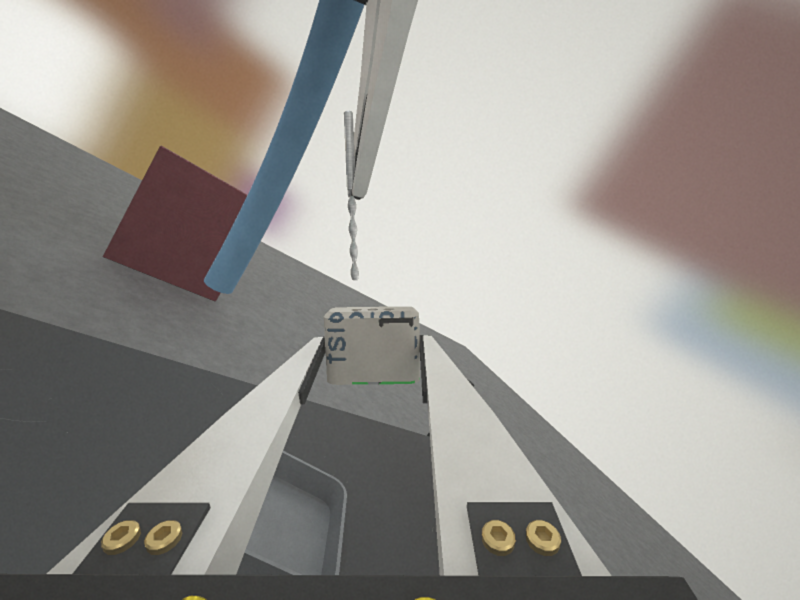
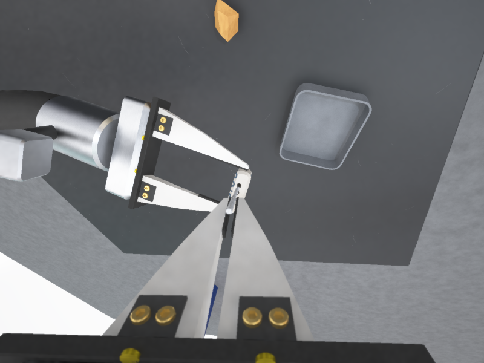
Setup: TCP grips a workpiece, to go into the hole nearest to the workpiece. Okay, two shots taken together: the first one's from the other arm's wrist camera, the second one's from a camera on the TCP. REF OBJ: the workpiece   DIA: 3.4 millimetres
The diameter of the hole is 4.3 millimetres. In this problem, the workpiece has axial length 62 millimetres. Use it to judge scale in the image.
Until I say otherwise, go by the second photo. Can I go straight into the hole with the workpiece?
Yes. It's lined up and straight, so slide it straight in.
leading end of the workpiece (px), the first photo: (354, 280)
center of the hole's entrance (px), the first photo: (356, 309)
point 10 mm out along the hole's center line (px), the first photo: (355, 284)
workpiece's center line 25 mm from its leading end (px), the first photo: (352, 215)
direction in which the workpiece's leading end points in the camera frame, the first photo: [0.02, 0.99, 0.16]
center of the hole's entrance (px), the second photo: (238, 185)
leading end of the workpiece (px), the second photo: (237, 188)
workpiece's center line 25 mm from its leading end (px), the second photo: (235, 195)
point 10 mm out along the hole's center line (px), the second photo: (238, 188)
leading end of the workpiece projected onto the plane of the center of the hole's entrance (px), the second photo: (238, 185)
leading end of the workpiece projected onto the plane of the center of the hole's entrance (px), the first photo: (356, 309)
